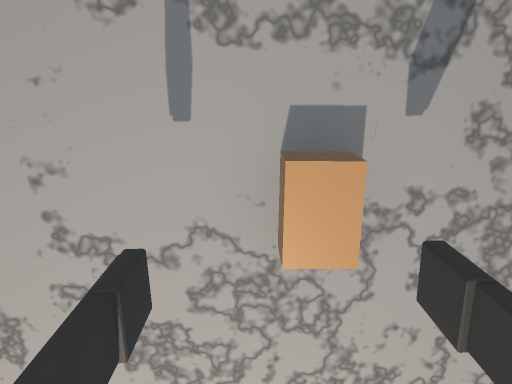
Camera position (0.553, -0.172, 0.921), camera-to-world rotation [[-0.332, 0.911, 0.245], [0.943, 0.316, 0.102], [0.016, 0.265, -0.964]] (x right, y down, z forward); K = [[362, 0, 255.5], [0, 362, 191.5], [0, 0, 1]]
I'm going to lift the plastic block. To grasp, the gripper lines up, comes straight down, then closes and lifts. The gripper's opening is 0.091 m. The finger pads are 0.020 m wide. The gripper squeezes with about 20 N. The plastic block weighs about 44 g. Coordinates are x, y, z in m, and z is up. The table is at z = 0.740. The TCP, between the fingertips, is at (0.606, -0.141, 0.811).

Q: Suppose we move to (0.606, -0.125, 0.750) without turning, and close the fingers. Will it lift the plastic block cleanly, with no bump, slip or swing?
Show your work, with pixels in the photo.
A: Open fingertips: (213, 230) and (394, 225)
Their height above the table: 0.010 m
Way in: clear.
The fingers overlap it by 0.017 m from their tips.
Width at the pads: 0.036 m
Once gripped, the pads press on it head-on.
Weight: about 44 g
Center of mass: (317, 208), 0.011 m horizontally from the middle of where it's gripped
The pads can hold that.
Answer: Yes
